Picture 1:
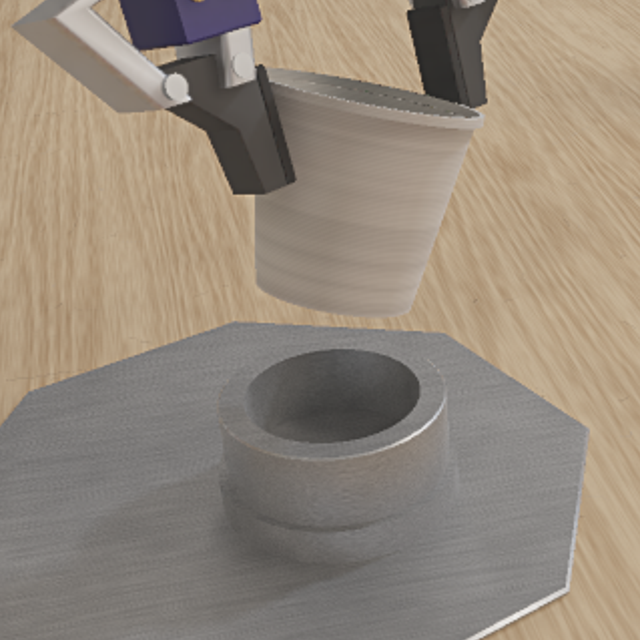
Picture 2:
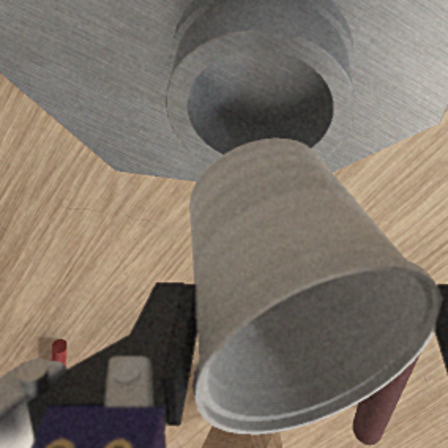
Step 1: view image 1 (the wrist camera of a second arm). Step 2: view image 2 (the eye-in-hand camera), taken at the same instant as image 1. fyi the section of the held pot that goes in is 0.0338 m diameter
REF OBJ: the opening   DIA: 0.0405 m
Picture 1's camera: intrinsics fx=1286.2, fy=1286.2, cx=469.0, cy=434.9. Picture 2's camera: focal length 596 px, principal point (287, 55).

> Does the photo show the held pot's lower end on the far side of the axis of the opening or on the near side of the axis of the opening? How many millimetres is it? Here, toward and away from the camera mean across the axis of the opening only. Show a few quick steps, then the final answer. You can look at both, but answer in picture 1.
Picture 1: leading end at (333, 293), opening at (332, 393)
Picture 2: leading end at (258, 192), opening at (260, 110)
Let g be the gap along the axis, d the offset away from picture 1's camera, and s the offset to the right in picture 1
s ≈ 2.4 mm
In picture 1 it looks 21.4 mm out along the axis: 0.85 g + 0.53 d = 21.4
In picture 2 it looks 19.8 mm out along the axis: 0.65 g - 0.62 d + 0.45 s = 19.8
Solving: g = 26.6 mm, d = -2.3 mm
=> 2.3 mm to the near side
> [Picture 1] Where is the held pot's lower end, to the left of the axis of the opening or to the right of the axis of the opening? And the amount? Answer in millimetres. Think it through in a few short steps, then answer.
Leading end at (333, 293), opening at (332, 393)
Gap along the axis ≈ 26.7 mm
Pushed straight in, it lands at (343, 398)
Its miss has a component of 10.6 px right
Scale that way ≈ 4.41 px/mm
Offset = 10.6 / 4.41 = 2.4 mm
=> 2.4 mm right
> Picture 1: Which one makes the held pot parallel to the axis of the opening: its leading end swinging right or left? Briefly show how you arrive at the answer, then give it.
Leading end at (333, 293)
30 mm back along its center line: (356, 155)
If it were straight, that would be at (321, 161)
The difference has a component of 36.0 px right
At about 4.88 px/mm, that's 36.0 / 4.88 = 7.4 mm
Its back end leans asin(7.4 / 30) = 14° that way, so its leading end points left
=> right
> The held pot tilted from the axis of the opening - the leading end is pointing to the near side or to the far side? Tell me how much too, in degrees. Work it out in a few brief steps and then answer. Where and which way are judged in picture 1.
If it were straight, the held pot would be seen about 63° from end-on
It's seen about 76° from end-on
Its back end leans 76 - 63 = 13° to the far side, so its leading end points to the near side
=> 13° to the near side
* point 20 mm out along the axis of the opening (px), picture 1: (324, 316)
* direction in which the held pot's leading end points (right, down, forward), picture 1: [-0.19, 0.93, 0.33]
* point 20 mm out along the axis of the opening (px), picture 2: (257, 162)
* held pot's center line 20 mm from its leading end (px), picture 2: (285, 258)
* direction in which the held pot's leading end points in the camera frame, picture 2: [-0.33, -0.53, 0.78]
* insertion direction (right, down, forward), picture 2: [0.00, -0.57, 0.82]
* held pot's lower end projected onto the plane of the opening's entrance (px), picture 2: (262, 119)
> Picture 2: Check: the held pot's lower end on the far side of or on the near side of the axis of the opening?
far side
